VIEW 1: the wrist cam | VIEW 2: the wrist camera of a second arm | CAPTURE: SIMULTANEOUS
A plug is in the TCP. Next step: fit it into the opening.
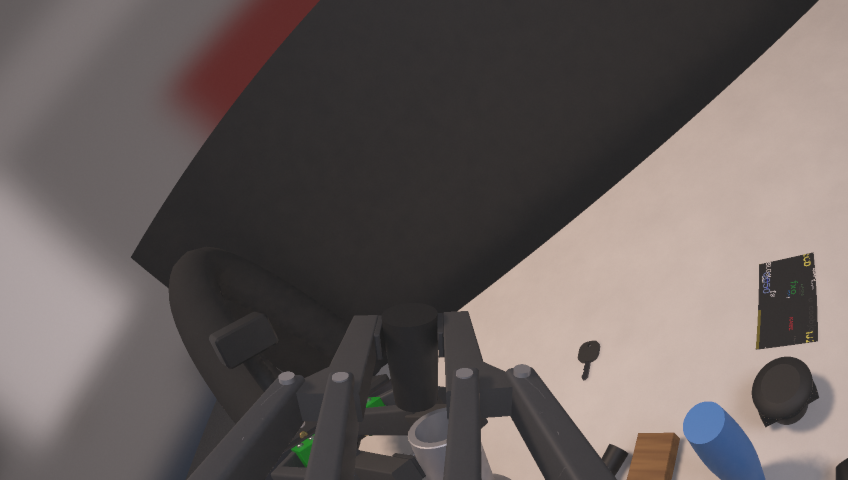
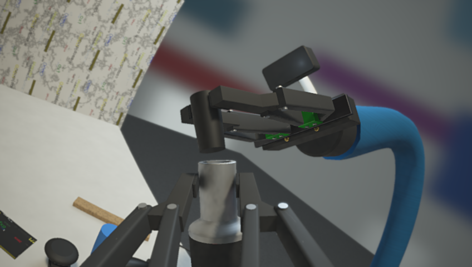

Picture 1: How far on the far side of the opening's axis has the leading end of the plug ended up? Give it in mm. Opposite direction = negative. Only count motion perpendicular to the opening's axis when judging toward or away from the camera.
10.7

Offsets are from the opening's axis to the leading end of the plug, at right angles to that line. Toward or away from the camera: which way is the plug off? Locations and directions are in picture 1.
Away from the camera

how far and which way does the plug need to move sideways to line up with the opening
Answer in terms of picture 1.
4.2 mm right

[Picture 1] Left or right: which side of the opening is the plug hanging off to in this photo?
left
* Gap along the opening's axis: 8.0 mm
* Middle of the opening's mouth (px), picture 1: [439, 426]
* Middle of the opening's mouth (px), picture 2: [217, 161]
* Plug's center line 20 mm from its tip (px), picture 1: [412, 353]
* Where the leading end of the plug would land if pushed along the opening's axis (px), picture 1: [423, 416]
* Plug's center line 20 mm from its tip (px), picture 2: [207, 118]
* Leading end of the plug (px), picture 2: [212, 150]
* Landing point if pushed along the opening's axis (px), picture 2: [212, 163]

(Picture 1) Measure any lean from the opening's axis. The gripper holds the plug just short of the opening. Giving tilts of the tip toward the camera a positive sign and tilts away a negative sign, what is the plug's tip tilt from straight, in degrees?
-8°

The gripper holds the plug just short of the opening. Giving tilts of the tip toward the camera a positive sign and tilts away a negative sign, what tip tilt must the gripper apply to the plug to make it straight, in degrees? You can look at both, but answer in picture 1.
+8°
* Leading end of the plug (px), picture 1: [416, 399]
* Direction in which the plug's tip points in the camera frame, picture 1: [0.06, 0.96, 0.28]
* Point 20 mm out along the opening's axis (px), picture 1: [421, 380]

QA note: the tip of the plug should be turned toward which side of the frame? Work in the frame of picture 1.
Right

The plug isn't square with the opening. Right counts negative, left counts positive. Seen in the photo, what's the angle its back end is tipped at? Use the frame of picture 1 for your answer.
-14°
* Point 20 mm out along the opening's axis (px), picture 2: [216, 130]

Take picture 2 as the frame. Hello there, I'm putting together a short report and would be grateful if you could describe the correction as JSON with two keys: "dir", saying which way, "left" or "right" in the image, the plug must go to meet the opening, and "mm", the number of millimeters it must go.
{"dir": "right", "mm": 2.6}

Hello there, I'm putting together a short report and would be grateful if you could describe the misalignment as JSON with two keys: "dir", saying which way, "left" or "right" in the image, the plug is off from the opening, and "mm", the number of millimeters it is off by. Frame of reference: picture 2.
{"dir": "left", "mm": 2.6}
